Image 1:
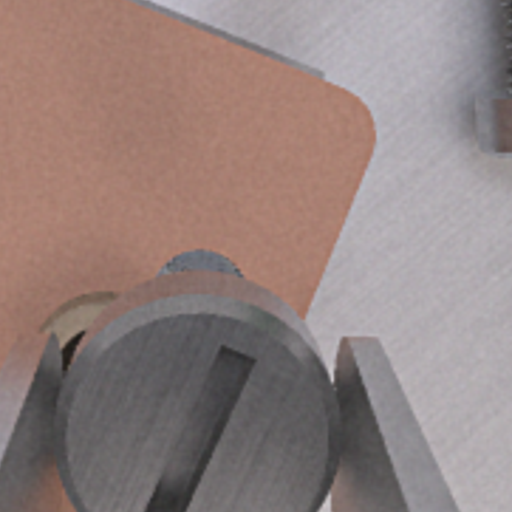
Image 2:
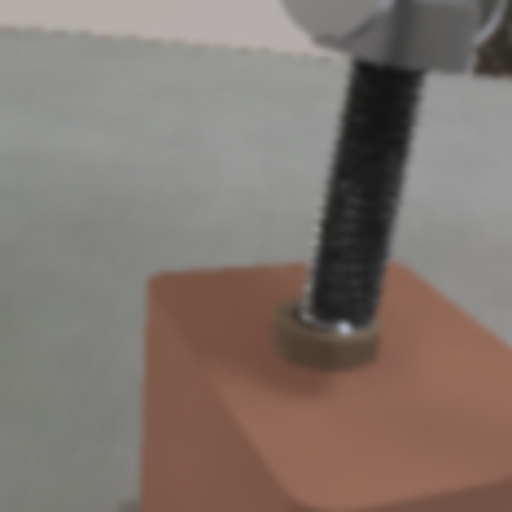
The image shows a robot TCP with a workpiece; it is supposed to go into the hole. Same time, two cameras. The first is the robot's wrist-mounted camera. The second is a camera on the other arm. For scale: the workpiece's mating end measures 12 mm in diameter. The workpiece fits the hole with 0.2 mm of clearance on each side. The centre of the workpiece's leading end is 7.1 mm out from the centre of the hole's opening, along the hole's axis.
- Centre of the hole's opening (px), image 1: (104, 374)
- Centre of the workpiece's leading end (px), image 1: (199, 296)
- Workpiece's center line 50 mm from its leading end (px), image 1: (197, 441)
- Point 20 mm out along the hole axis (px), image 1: (109, 430)
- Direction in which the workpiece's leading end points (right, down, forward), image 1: [-0.01, -0.09, 1.00]
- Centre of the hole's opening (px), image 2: (328, 316)
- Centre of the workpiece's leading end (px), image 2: (336, 318)
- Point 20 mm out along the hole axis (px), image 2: (341, 203)
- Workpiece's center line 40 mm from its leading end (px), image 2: (390, 55)
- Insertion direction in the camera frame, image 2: [-0.09, 0.96, 0.27]
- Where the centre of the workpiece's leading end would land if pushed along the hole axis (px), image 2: (331, 360)
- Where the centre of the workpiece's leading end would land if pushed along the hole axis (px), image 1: (193, 282)
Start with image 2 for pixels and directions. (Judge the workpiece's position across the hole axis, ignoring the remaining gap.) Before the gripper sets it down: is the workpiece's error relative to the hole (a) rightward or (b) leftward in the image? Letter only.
a
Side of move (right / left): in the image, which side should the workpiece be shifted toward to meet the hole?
Left
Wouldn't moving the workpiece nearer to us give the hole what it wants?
No
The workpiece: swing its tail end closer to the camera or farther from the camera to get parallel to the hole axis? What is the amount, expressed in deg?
Closer, 4°
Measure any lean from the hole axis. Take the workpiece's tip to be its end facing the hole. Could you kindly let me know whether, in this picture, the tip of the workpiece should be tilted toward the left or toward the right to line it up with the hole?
The tip should be tilted toward the right.
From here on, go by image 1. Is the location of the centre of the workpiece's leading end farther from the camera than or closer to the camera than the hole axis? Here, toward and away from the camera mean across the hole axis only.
Closer
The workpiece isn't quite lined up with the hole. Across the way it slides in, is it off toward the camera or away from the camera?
toward
